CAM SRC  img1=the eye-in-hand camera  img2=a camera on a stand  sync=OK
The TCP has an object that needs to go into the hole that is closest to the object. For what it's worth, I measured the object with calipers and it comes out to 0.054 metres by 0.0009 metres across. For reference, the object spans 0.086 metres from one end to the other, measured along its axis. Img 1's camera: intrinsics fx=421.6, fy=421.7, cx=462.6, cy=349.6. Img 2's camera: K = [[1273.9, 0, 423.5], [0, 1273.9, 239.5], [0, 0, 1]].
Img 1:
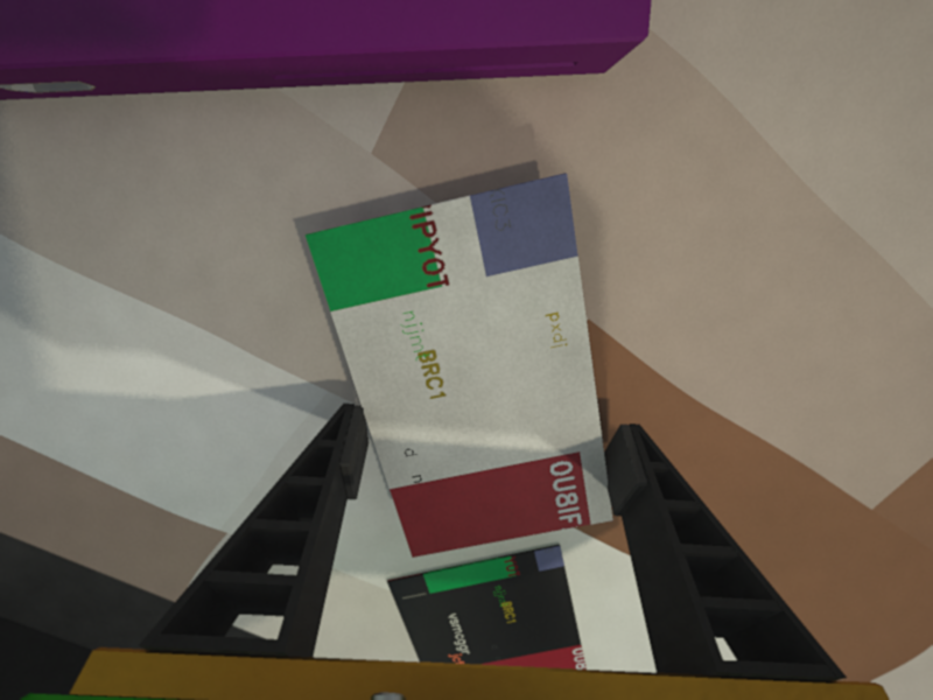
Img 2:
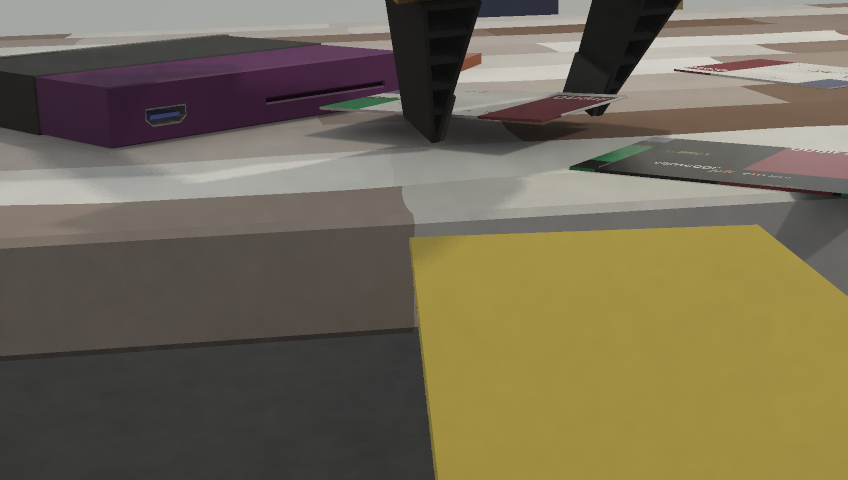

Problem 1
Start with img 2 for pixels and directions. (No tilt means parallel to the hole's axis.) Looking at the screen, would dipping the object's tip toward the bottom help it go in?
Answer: No
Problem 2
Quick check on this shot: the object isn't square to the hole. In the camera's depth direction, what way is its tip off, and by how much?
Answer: Toward the camera, 9.6°
